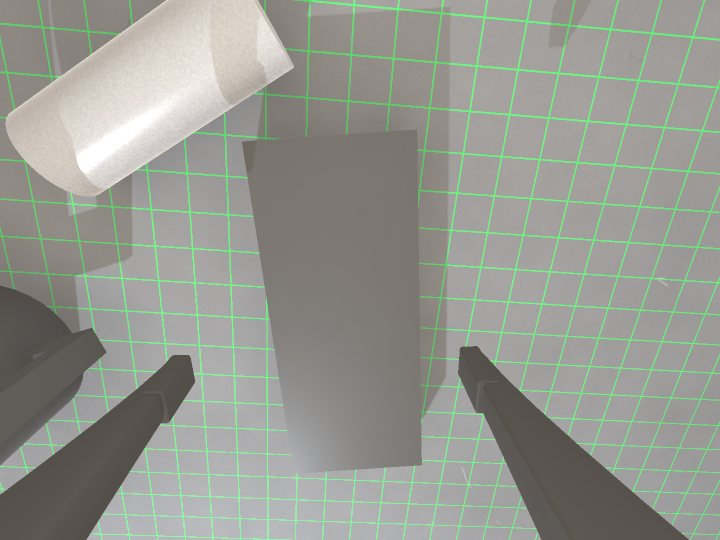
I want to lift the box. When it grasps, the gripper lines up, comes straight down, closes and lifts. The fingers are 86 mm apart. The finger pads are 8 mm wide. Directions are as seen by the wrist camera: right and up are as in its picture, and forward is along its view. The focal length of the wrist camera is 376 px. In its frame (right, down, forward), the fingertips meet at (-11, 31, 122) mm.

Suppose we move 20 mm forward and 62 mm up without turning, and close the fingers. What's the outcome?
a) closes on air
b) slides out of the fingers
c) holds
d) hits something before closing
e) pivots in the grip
c
